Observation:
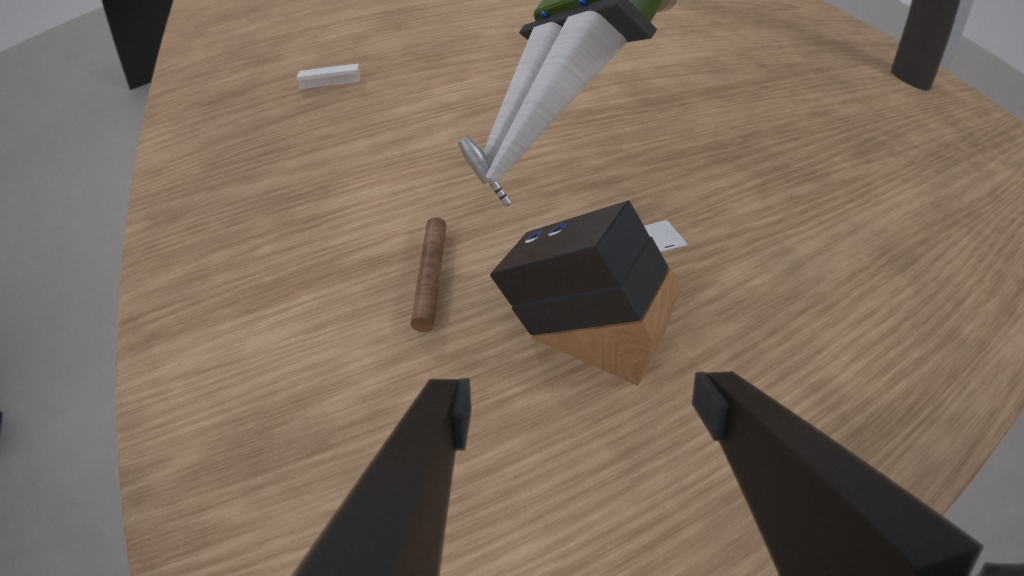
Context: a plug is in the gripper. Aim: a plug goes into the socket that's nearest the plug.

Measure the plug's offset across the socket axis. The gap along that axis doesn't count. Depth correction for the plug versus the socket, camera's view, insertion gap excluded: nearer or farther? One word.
farther
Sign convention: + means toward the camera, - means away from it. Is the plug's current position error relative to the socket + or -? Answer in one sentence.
The error is +.
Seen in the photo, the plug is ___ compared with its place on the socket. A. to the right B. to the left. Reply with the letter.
B
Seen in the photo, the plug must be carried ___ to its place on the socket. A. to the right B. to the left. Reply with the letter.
A
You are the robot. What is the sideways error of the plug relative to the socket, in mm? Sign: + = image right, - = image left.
-1.4 mm
